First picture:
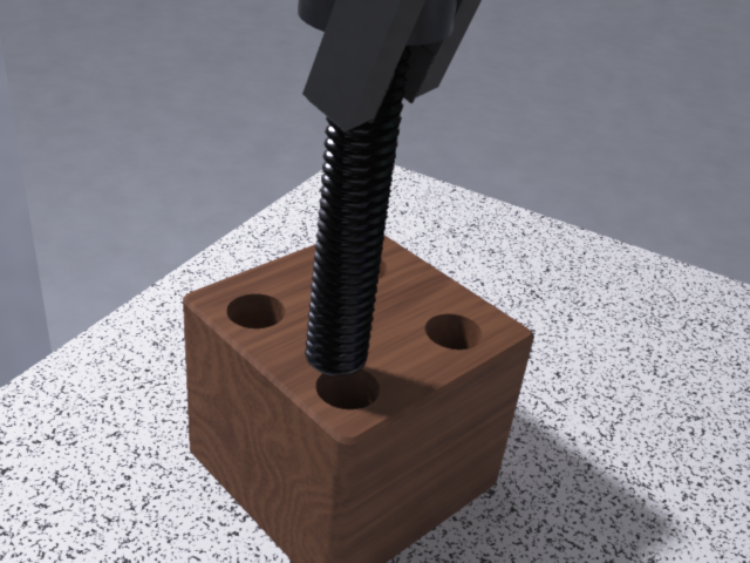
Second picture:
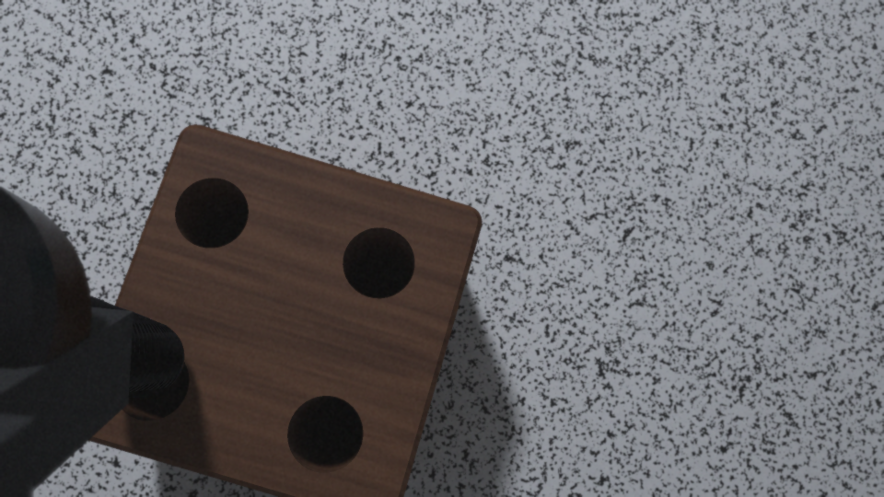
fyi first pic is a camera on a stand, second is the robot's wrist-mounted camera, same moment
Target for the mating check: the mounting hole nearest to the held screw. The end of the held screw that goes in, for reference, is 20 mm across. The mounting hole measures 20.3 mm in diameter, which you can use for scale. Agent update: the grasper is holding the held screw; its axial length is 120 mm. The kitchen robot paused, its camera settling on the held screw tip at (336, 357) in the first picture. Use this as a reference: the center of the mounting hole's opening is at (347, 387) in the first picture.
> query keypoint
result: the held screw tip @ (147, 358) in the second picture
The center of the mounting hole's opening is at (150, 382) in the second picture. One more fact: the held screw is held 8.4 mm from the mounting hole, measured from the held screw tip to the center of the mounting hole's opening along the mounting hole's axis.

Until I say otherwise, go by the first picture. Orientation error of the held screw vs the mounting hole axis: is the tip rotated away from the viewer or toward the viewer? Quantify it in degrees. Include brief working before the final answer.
If it were straight, the held screw would be seen about 50° from end-on
It's seen about 52° from end-on
Its rear end leans 52 - 50 = 2° away from the viewer, so its tip points toward the viewer
Answer: Toward, 2°

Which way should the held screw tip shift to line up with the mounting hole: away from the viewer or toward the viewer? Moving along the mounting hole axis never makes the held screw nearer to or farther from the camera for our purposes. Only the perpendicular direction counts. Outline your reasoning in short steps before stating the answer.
The first picture: tip at (336, 357), mounting hole at (347, 387)
The second picture: tip at (147, 358), mounting hole at (150, 382)
Let g be the gap along the axis, d the offset away from the first picture's camera, and s the offset to the right in the first picture
s ≈ -4.6 mm
In the first picture it looks 8.8 mm out along the axis: 0.75 g + 0.67 d + 0.01 s = 8.8
In the second picture it looks 1.7 mm out along the axis: 0.27 g - 0.8 d - 0.54 s = 1.7
Solving: g = 8.4 mm, d = 3.8 mm
Answer: Toward

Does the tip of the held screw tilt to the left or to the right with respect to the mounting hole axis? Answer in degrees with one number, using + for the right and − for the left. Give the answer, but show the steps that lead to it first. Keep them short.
Tip at (336, 357)
50 mm back along its center line: (352, 217)
If it were straight, that would be at (348, 219)
The difference has a component of 3.9 px to the right
At about 3.58 px/mm, that's 3.9 / 3.58 = 1.1 mm
Its rear end leans asin(1.1 / 50) = 1° that way, so its tip points to the left
Answer: -1

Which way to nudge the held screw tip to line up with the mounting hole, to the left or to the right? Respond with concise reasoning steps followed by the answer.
Tip at (336, 357), mounting hole at (347, 387)
Gap along the axis ≈ 8.4 mm
Pushed straight in, it lands at (334, 378)
Its miss has a component of 14.4 px to the left
Scale that way ≈ 3.16 px/mm
Offset = 14.4 / 3.16 = 4.6 mm
Answer: Right

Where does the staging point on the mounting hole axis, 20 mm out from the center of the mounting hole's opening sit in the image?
(352, 337)

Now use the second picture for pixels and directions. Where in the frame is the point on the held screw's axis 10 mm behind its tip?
(136, 356)

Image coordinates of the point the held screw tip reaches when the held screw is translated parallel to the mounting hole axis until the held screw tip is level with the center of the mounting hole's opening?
(156, 360)
